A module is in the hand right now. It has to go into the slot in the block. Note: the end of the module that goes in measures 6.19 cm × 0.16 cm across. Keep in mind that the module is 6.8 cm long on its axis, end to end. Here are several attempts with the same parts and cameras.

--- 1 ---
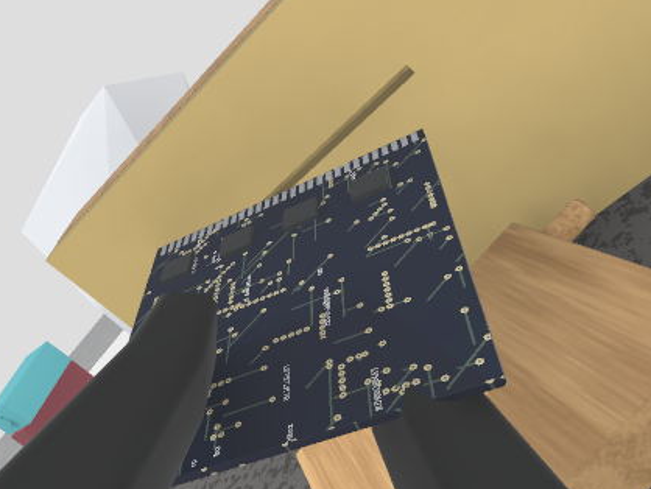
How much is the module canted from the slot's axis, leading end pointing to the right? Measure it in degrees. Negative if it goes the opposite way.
0
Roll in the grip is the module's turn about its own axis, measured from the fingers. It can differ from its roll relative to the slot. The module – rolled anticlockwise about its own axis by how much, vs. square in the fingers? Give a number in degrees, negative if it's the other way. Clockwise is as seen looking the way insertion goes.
31
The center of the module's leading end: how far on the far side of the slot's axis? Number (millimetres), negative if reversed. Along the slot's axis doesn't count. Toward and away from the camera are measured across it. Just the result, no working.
2.9
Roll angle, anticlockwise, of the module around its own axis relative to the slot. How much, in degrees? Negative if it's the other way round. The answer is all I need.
-18

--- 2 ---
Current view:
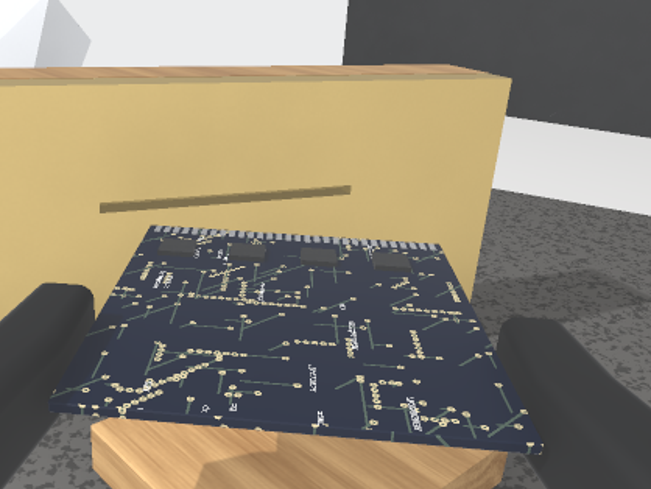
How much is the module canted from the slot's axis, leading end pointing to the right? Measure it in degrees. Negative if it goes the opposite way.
25
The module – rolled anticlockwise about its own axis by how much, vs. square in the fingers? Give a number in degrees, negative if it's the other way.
0
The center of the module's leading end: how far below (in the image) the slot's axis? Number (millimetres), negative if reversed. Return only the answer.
3.5
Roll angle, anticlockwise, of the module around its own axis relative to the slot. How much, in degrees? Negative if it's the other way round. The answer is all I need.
0
